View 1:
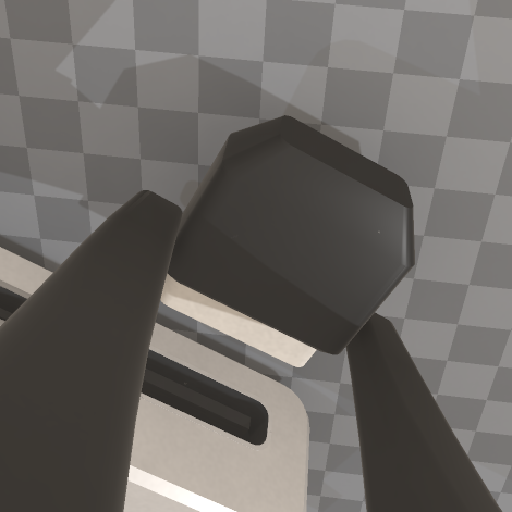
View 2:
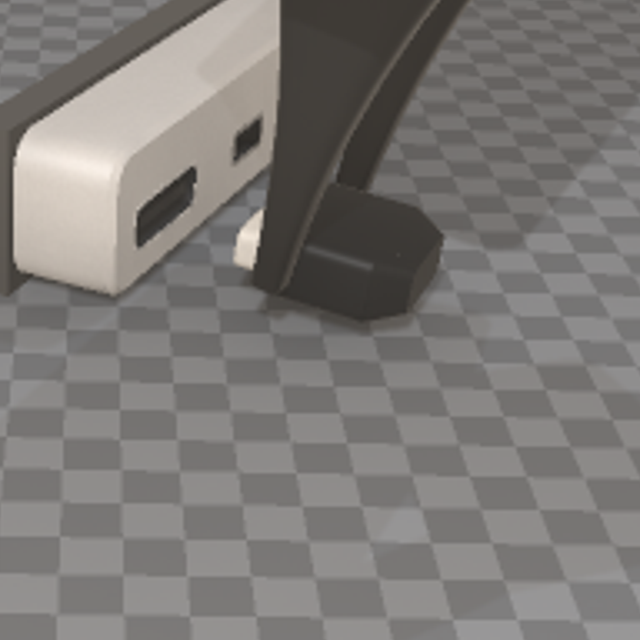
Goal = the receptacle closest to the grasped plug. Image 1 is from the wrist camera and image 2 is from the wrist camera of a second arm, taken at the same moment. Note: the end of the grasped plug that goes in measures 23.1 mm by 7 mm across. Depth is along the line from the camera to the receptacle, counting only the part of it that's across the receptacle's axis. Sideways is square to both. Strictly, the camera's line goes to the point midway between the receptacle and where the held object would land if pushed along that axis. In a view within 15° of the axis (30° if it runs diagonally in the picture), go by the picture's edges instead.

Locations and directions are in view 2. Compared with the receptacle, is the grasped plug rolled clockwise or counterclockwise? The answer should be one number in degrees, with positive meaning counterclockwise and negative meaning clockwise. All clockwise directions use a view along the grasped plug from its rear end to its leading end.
-1
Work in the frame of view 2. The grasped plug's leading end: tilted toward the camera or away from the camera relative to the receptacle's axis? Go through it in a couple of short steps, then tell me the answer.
If it were straight, the grasped plug would be seen about 71° from end-on
It's seen about 75° from end-on
Its rear end leans 75 - 71 = 4° away from the camera, so its leading end points toward the camera
=> Toward
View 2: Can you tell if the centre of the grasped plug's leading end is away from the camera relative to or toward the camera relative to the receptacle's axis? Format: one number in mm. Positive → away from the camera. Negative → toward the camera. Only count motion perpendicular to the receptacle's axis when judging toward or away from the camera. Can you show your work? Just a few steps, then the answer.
View 2: leading end at (260, 224), receptacle at (166, 206)
View 1: leading end at (233, 320), receptacle at (200, 396)
Let g be the gap along the axis, d the offset away from view 2's camera, and s the offset downward in view 2
s ≈ -0.7 mm
In view 2 it looks 16.0 mm out along the axis: 0.93 g + 0.38 d = 16.0
In view 1 it looks -3.3 mm across the axis (right is positive): -1.0 d + 0.05 s = -3.3
Solving: g = 15.9 mm, d = 3.3 mm
=> 3.3
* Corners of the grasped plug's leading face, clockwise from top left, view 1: (165, 269), (305, 337), (304, 372), (154, 301)
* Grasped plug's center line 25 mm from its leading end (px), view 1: (328, 187)
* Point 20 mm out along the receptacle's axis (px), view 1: (267, 317)
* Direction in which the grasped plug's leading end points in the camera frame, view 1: [-0.49, 0.77, 0.41]
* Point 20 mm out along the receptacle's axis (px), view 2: (275, 232)
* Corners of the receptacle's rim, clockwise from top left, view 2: (136, 210), (197, 161), (194, 202), (134, 253)
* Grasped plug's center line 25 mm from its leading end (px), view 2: (400, 266)
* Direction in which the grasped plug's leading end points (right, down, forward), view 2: [-0.91, -0.29, 0.29]
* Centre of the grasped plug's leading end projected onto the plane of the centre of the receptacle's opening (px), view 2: (174, 204)
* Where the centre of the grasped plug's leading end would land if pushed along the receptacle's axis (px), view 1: (182, 382)
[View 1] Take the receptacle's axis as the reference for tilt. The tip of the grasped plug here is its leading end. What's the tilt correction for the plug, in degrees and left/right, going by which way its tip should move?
3° left
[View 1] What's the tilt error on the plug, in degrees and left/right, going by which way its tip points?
3° right
